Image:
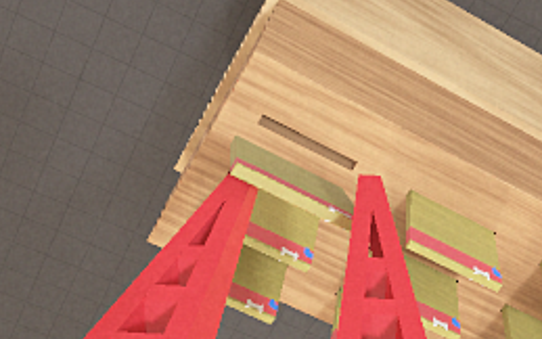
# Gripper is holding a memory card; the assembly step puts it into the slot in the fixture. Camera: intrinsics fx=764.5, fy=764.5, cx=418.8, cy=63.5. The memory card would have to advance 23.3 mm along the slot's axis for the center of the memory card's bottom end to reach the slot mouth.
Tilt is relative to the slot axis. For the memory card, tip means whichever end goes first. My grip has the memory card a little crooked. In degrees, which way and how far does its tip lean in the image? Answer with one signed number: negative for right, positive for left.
7.1°

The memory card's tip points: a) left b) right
a

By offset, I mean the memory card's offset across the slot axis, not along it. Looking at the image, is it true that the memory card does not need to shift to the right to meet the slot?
No

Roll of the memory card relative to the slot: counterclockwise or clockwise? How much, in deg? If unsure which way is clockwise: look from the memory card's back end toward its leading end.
Clockwise, 0.5 degrees

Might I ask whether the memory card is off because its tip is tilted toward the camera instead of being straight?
No

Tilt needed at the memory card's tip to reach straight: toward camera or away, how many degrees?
Toward, 24.4°

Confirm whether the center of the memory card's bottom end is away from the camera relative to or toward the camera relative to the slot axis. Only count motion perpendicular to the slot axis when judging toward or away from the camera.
Toward

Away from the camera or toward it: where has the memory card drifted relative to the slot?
Toward it

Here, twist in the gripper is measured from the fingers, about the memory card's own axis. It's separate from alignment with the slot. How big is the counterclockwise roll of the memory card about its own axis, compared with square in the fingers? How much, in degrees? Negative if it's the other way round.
-24.5

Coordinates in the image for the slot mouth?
(308,143)

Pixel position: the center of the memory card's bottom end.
(287,166)

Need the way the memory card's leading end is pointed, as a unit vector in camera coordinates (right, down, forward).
[-0.24, -0.05, 0.97]

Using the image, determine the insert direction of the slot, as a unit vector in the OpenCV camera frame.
[0.00, -0.41, 0.91]

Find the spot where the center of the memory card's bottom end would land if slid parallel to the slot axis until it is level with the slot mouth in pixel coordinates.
(303,111)
